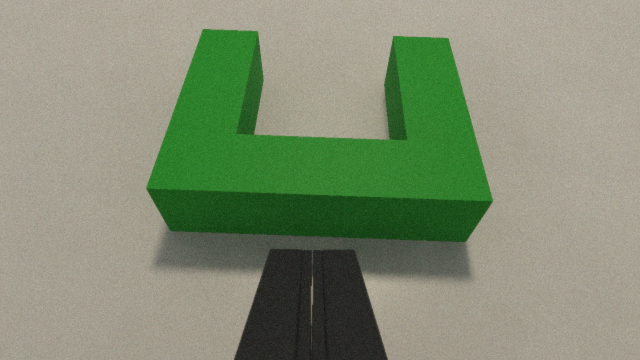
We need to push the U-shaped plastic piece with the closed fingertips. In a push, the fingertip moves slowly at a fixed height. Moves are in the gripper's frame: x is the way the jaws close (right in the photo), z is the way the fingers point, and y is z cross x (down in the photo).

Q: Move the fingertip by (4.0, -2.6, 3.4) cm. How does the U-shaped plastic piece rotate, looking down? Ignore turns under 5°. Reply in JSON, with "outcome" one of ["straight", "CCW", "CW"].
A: {"outcome": "CCW"}

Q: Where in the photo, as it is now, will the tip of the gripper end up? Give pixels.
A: (431, 168)

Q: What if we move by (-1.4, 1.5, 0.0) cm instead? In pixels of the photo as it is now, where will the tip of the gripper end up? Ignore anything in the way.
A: (262, 332)

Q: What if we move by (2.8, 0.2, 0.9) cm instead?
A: (405, 276)

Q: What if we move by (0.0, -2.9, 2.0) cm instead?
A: (313, 167)

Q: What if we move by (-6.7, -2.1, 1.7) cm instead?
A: (91, 192)
